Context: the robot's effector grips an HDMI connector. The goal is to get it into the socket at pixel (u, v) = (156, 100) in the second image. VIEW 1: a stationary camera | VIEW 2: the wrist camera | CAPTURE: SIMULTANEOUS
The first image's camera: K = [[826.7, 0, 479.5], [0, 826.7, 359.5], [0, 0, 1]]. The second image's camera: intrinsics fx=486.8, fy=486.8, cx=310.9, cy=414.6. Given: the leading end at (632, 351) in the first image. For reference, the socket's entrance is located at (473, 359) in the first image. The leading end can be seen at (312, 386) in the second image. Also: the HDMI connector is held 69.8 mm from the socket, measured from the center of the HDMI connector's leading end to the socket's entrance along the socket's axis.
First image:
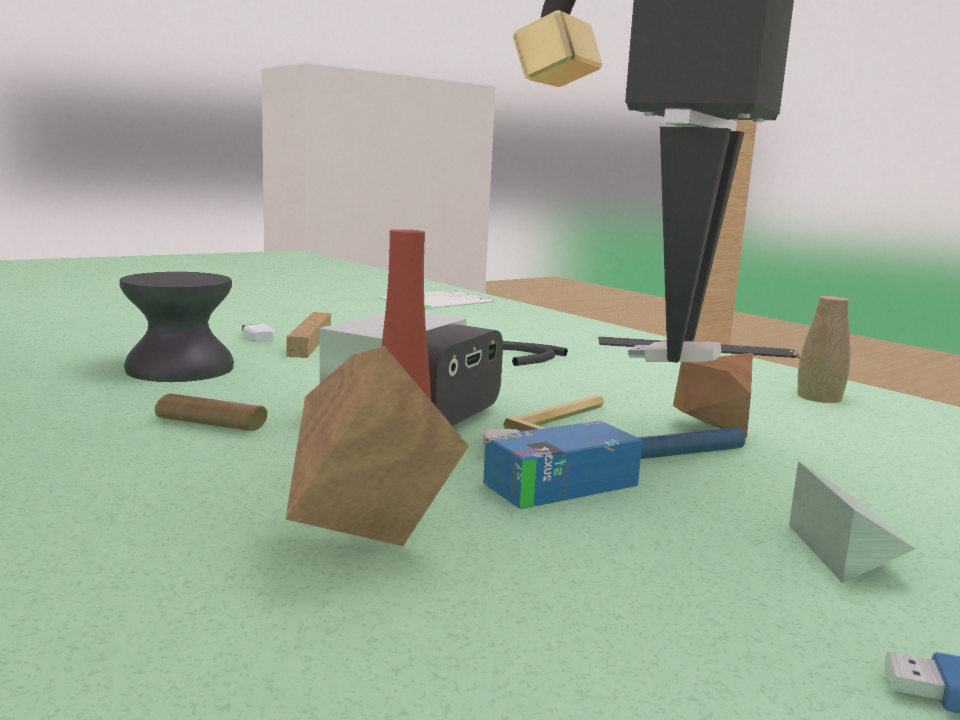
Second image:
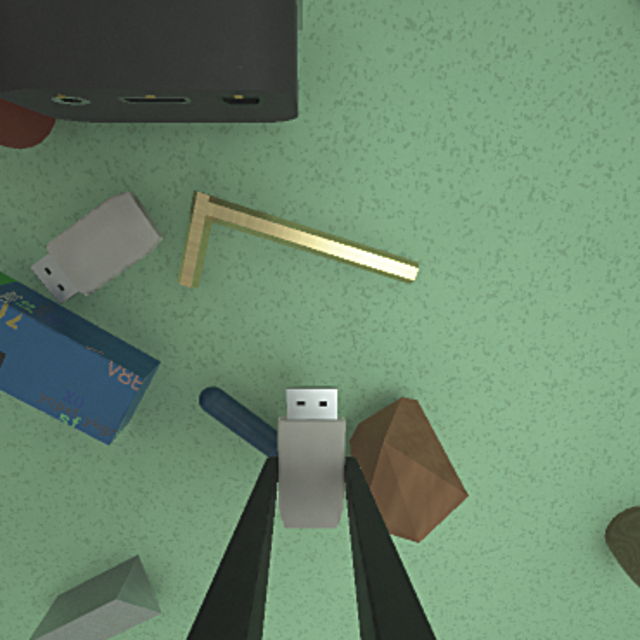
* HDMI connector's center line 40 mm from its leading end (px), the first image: (713, 351)
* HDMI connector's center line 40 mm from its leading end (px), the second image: (310, 518)
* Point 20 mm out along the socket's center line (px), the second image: (166, 192)
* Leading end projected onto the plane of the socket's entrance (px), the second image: (312, 93)
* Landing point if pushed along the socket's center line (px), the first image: (506, 332)

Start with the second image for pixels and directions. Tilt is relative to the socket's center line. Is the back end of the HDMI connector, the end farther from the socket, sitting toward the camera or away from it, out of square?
Toward the camera

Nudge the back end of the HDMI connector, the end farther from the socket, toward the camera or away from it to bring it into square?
Away from it

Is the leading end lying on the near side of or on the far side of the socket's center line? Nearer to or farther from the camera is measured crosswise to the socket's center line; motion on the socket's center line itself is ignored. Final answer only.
Near side

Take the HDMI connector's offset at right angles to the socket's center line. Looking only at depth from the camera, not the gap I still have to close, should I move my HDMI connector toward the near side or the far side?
Toward the far side.

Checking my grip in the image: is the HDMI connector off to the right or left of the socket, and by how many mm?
Right, 36 mm

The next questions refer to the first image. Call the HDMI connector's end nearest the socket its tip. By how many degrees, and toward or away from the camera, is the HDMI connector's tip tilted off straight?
3 degrees, away from the camera.
